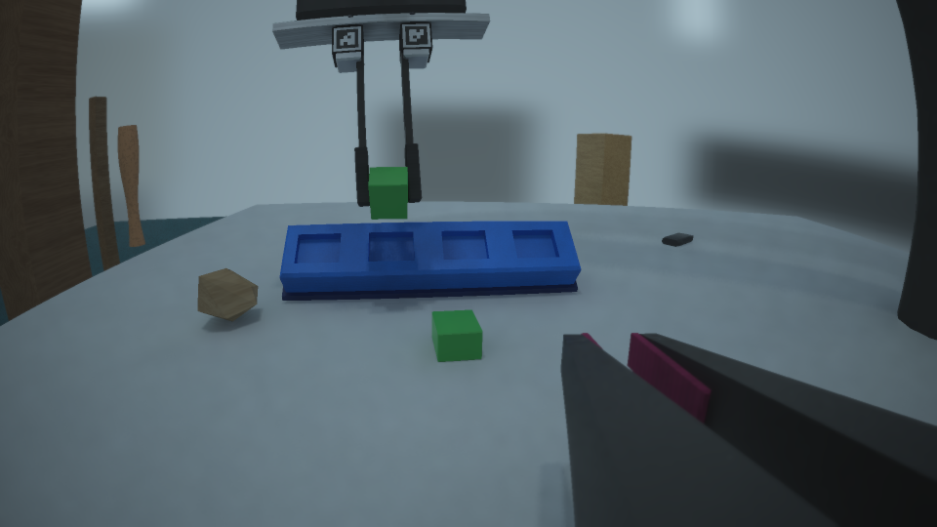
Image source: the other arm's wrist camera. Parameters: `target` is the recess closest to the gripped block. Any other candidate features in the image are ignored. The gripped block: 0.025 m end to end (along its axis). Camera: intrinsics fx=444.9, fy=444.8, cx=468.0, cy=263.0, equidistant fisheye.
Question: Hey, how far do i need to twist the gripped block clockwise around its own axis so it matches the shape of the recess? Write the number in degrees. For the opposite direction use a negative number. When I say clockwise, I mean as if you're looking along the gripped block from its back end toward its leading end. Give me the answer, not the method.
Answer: 0

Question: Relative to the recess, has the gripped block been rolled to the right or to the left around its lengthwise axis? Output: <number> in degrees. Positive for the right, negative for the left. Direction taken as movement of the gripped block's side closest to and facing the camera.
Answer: 0

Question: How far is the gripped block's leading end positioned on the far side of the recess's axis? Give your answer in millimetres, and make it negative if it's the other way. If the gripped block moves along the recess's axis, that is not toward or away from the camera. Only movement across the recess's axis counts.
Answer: 2.2

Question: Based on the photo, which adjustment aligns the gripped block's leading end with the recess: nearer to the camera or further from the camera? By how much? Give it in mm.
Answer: 2.2 mm nearer

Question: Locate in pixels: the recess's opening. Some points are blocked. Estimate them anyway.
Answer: (391,246)

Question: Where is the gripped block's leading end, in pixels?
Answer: (389,209)

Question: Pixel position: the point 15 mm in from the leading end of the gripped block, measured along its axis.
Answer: (388,190)

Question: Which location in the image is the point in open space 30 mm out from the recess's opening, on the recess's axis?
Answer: (389,212)

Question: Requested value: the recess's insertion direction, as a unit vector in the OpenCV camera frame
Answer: [-0.11, 0.56, 0.82]

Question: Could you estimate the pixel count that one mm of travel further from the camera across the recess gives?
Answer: 1.4

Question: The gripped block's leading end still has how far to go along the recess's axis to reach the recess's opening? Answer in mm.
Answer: 29.2 mm

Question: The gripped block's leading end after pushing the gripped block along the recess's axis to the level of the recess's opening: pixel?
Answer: (391,243)

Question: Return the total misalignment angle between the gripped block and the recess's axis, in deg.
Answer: 0
